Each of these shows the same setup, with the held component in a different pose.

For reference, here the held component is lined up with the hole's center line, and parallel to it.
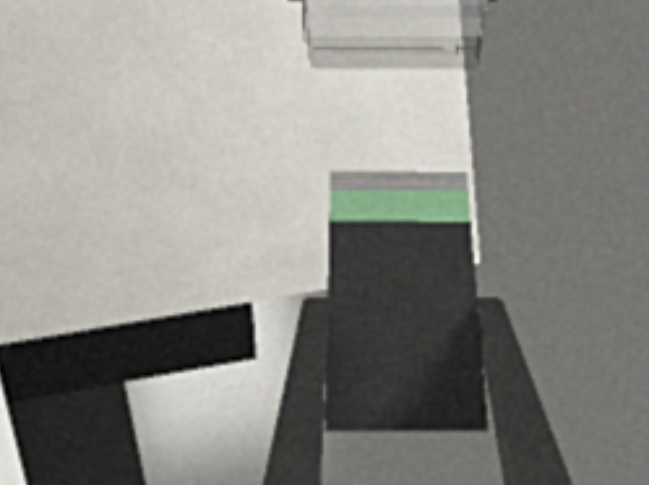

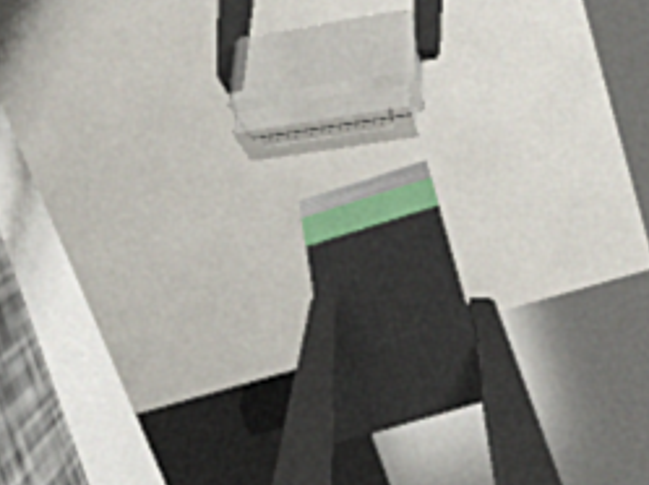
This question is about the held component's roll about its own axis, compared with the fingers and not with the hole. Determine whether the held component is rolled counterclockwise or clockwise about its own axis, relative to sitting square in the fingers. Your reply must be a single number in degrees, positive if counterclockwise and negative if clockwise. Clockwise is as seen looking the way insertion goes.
17

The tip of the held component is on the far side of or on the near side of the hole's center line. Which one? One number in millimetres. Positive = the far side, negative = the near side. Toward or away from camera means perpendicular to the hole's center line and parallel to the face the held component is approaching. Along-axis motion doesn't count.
0.5

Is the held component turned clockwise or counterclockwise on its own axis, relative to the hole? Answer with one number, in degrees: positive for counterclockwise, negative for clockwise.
1

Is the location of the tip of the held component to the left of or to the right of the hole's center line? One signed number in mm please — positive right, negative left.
6.9

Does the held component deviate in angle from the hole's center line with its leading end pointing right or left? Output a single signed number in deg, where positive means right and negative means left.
-9

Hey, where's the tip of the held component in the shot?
[362, 181]

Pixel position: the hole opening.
[326, 135]

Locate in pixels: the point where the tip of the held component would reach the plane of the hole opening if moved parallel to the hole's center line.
[362, 137]

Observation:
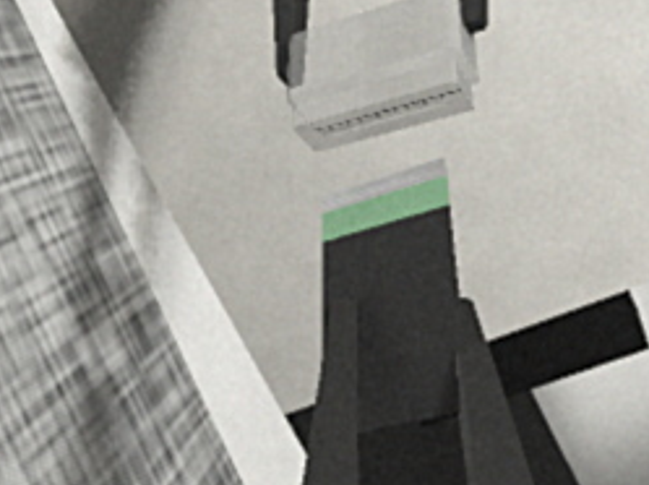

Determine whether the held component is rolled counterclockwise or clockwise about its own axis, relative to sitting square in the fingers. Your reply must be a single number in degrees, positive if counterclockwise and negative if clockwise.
27

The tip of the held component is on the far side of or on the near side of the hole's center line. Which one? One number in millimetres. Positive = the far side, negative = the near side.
0.1

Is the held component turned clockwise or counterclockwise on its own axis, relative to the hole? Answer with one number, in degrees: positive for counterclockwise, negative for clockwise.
1

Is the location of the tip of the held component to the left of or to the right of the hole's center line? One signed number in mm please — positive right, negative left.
-0.2

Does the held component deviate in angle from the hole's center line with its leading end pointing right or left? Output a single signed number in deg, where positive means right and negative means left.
-1

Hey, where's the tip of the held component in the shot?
[382, 178]

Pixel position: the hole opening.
[381, 118]

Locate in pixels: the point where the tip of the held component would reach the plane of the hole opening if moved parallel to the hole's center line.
[380, 118]

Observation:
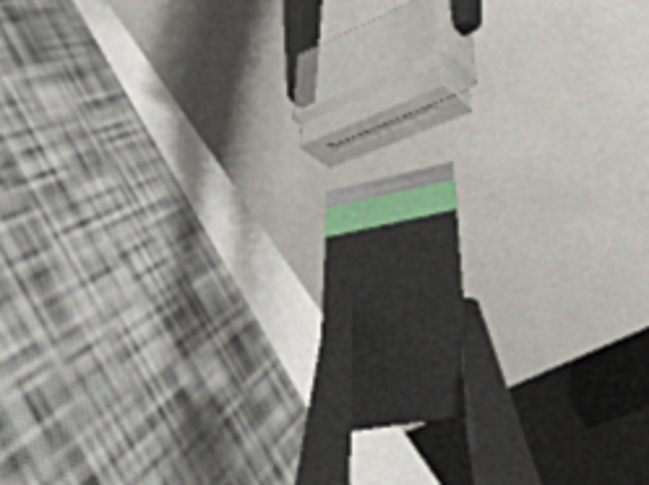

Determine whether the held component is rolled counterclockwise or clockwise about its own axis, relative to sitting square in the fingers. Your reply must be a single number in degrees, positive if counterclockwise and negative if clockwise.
23

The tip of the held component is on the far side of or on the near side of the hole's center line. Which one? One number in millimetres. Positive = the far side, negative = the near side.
-1.9

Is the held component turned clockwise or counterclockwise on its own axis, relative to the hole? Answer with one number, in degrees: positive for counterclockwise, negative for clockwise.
-14

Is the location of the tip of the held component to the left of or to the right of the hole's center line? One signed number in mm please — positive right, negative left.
1.0

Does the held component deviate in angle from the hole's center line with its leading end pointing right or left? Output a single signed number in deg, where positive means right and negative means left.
0

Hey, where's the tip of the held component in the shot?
[388, 177]

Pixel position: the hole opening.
[382, 129]

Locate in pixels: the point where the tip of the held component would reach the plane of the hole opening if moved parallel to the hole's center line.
[388, 124]

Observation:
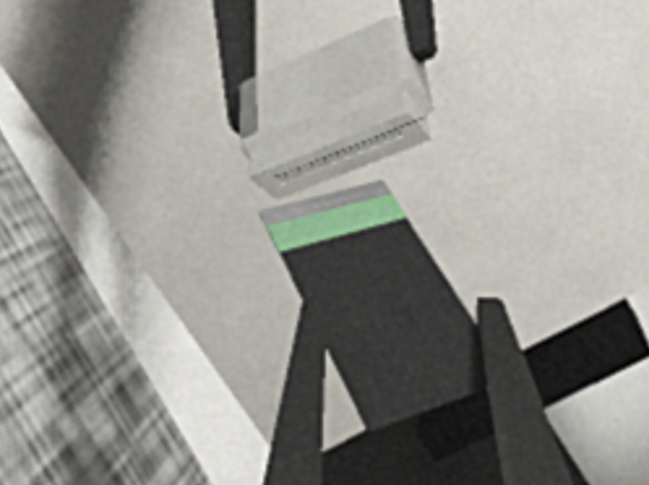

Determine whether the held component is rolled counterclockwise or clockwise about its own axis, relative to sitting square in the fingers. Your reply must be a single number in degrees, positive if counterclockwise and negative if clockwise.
-7

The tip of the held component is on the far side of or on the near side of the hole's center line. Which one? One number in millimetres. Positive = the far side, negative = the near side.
1.7

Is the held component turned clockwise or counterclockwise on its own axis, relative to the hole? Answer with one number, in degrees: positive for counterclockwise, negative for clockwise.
-39

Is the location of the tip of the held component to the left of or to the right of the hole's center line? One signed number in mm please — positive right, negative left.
-3.7

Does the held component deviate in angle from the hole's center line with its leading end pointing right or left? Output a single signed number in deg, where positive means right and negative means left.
-19

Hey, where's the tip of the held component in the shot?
[322, 196]

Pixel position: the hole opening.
[339, 158]

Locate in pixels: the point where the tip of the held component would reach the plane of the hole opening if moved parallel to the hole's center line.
[319, 165]

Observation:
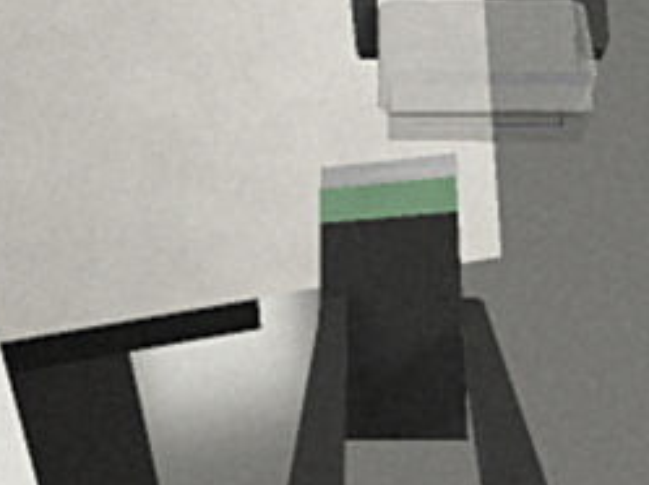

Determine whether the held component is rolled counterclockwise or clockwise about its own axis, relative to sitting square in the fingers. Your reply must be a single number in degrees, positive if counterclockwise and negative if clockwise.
21

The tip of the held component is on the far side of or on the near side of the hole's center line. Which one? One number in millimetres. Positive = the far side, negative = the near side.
4.1

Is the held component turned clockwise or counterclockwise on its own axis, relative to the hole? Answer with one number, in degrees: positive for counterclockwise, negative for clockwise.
21

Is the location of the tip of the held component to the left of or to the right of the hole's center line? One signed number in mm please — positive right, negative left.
-17.7

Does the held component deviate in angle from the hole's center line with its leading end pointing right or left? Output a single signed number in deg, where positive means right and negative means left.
1

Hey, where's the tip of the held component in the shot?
[386, 160]

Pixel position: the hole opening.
[488, 126]

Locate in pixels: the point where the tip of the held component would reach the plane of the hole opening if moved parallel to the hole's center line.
[386, 143]

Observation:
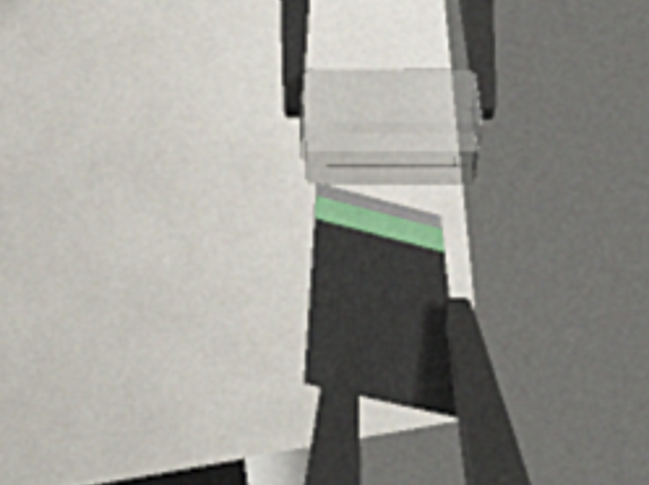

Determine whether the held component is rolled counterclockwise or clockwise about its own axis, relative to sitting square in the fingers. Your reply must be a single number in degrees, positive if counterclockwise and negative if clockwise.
-19

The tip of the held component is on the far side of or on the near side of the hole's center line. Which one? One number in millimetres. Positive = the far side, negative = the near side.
-3.7

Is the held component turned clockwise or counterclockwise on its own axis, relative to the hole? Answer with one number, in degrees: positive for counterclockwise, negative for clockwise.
-19

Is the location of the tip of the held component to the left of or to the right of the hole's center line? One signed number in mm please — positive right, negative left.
-2.5

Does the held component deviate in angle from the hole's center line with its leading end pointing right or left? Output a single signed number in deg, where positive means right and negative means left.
0

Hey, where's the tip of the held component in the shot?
[379, 200]

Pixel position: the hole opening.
[391, 168]

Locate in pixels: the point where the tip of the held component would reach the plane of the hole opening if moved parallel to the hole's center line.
[378, 156]

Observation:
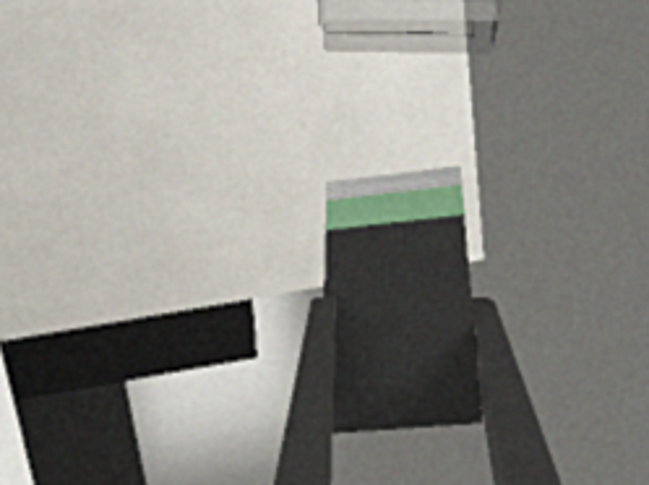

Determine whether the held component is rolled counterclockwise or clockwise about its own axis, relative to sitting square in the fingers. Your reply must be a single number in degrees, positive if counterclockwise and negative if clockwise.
13

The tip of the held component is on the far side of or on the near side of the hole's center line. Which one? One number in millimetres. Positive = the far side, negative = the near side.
2.9

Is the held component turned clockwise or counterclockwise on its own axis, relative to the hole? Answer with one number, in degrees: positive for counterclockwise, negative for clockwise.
13

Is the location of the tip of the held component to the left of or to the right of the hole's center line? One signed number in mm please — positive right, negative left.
-4.2

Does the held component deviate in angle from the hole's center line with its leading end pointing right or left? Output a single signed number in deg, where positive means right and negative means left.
0

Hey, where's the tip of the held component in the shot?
[392, 174]

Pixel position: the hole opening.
[410, 36]

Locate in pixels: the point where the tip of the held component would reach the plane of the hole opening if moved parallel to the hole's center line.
[389, 46]
